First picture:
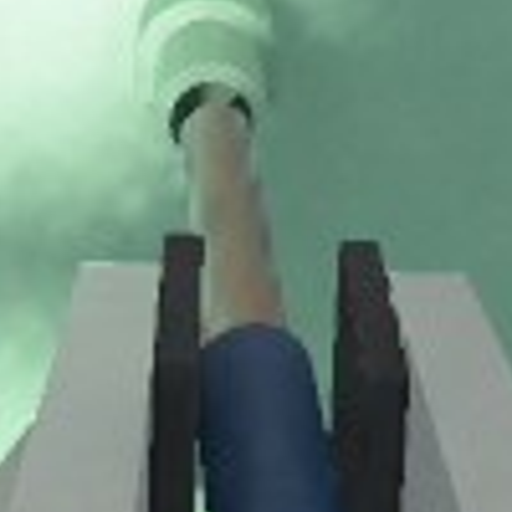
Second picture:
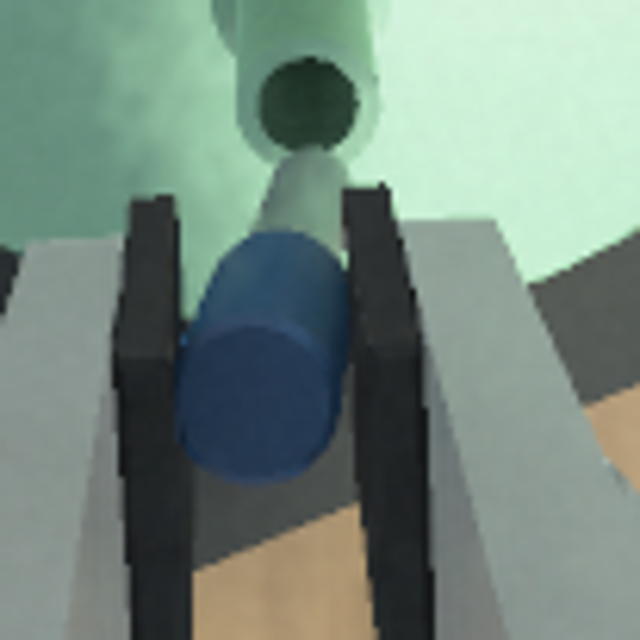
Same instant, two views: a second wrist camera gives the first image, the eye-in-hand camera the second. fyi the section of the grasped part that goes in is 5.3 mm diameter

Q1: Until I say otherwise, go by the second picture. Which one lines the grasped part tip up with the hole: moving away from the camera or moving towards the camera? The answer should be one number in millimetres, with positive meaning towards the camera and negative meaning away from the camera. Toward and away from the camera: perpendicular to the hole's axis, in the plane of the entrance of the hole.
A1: 1.4
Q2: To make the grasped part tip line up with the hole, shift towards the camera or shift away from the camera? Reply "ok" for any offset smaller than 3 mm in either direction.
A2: ok
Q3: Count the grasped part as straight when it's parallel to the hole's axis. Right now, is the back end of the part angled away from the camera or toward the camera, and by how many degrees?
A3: Toward the camera, 12 degrees
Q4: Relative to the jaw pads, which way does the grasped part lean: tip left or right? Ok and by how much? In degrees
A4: Right, 4°
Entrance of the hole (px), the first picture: [211, 122]
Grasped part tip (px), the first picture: [215, 135]
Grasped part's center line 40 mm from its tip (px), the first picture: [260, 422]
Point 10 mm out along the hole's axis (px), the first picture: [213, 148]
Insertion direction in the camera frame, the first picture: [-0.04, -0.18, 0.98]
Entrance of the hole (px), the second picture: [308, 106]
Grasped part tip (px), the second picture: [311, 189]
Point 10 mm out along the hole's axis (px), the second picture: [311, 159]
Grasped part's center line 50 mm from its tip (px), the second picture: [260, 375]
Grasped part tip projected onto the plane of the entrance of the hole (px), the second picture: [307, 125]
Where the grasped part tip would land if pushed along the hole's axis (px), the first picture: [213, 106]
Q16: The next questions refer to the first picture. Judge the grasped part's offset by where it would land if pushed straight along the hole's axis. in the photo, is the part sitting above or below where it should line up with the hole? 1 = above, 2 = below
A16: 1
